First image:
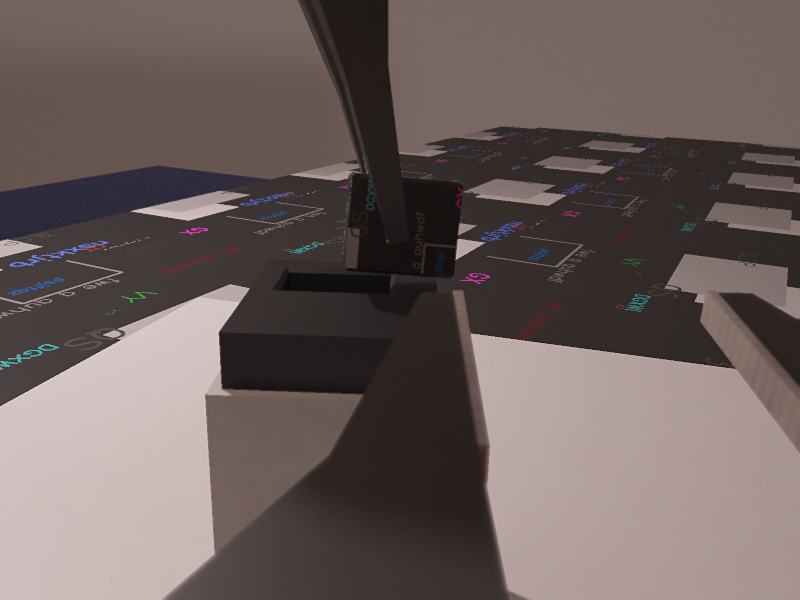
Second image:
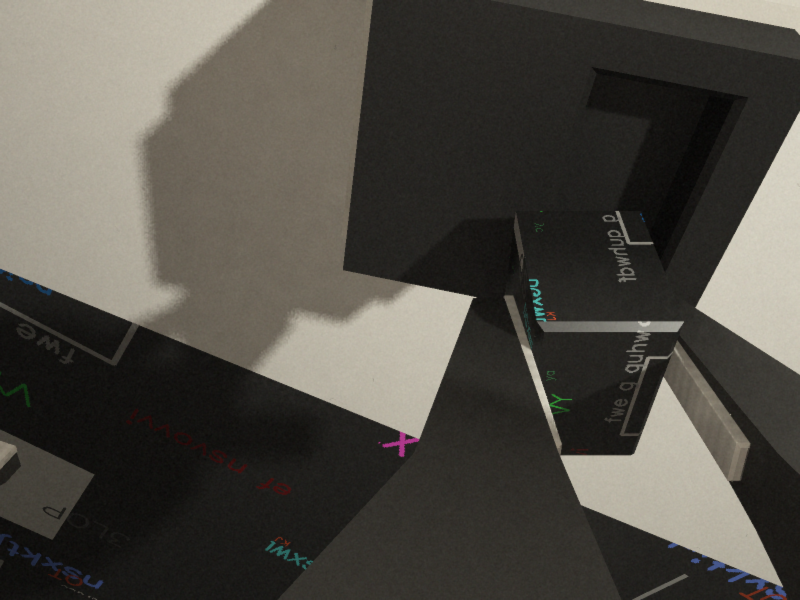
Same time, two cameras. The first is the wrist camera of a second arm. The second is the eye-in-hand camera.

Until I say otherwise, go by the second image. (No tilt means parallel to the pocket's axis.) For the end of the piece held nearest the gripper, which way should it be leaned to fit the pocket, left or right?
left
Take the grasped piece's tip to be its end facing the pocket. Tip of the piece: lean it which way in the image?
Right
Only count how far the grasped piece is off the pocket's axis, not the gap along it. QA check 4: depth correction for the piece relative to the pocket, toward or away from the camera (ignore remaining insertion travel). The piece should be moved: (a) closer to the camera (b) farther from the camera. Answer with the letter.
a
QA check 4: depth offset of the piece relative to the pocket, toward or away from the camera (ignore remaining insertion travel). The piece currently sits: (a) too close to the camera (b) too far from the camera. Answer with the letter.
b
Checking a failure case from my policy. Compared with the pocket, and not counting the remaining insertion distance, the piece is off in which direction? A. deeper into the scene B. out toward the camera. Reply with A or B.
A
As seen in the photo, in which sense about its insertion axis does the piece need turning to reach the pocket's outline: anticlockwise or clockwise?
clockwise
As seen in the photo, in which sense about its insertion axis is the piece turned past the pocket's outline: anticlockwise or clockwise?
anticlockwise
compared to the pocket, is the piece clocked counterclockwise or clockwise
counterclockwise
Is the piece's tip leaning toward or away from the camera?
It's leaning toward the camera.
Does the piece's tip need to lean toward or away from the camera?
It needs to lean away from the camera.
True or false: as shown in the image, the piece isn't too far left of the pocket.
False
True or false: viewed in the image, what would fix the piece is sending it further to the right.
True
